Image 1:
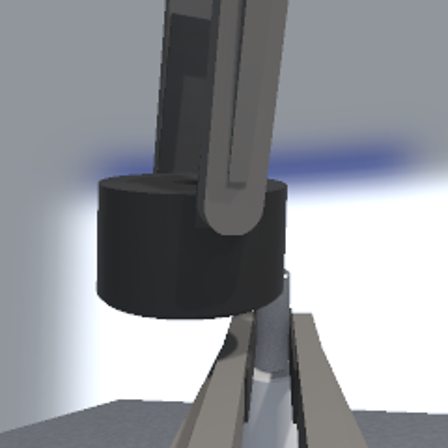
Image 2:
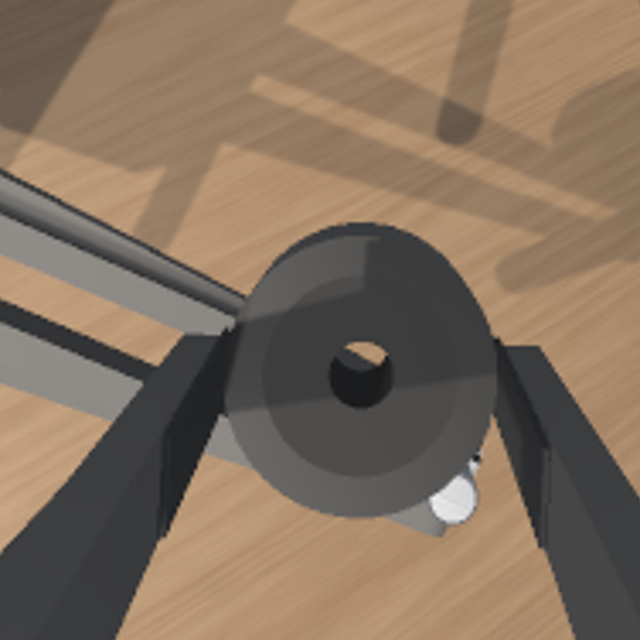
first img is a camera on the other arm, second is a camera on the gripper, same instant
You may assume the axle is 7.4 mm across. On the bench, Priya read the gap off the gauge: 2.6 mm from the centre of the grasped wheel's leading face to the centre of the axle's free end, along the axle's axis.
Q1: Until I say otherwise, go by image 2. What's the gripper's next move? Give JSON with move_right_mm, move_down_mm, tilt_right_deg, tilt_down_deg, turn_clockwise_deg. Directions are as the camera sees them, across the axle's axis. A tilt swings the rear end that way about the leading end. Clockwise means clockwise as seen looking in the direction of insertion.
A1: {"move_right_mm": 13.2, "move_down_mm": 22.4, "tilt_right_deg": -1, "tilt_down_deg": -1, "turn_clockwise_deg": 0}
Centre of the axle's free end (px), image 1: (274, 271)
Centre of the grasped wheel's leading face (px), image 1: (192, 289)
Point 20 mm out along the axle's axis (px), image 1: (276, 182)
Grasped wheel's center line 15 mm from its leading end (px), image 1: (194, 208)
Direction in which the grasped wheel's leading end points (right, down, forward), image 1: [-0.04, 1.00, 0.06]
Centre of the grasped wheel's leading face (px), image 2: (361, 342)
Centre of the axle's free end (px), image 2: (453, 499)
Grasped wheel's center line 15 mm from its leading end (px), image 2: (361, 366)
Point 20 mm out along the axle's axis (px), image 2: (466, 554)
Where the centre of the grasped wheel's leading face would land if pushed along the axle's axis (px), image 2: (361, 338)
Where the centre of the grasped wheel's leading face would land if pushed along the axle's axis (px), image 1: (192, 302)
